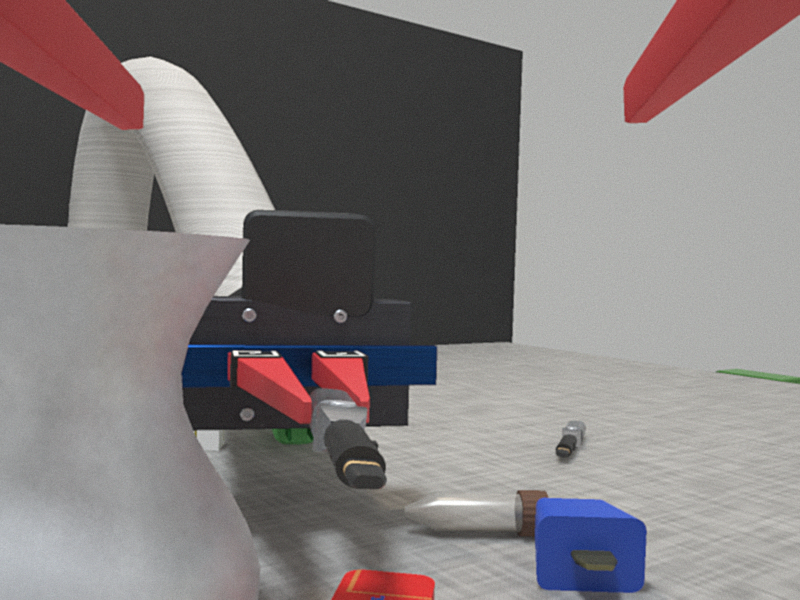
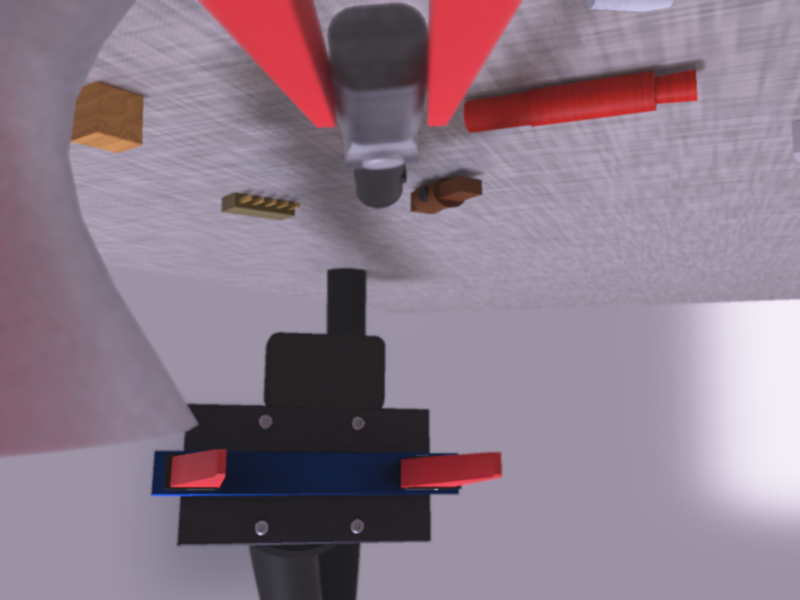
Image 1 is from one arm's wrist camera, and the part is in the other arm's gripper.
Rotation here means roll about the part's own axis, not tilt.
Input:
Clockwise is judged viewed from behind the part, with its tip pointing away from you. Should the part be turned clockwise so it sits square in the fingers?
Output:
Yes
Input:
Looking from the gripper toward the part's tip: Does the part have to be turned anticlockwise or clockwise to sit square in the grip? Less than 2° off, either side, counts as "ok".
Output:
Clockwise
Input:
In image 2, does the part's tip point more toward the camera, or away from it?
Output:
Away
